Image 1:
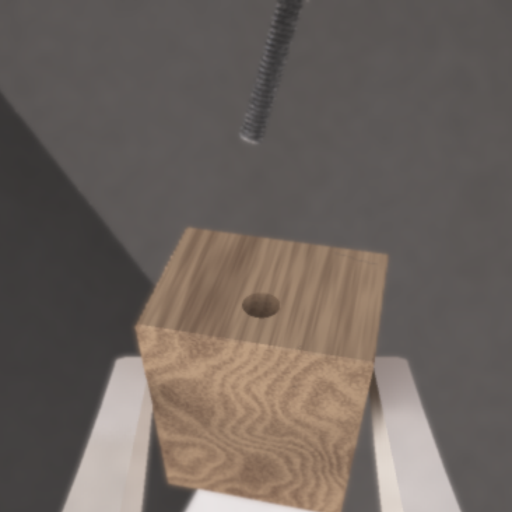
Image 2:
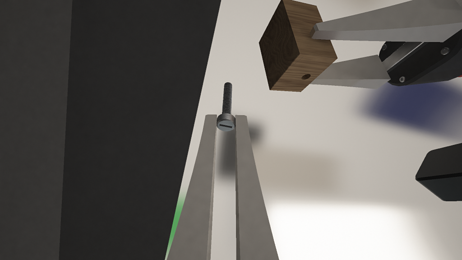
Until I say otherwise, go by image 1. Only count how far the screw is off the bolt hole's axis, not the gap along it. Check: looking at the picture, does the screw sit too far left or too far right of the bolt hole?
Too far left

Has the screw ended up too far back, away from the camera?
Yes

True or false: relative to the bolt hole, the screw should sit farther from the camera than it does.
False

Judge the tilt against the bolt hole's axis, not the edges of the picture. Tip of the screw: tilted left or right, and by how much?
Left by 17.1°

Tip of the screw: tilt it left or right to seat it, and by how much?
Right by 17.1°

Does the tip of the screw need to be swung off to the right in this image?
Yes.

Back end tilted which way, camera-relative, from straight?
Away from the camera.

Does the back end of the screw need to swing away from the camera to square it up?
No
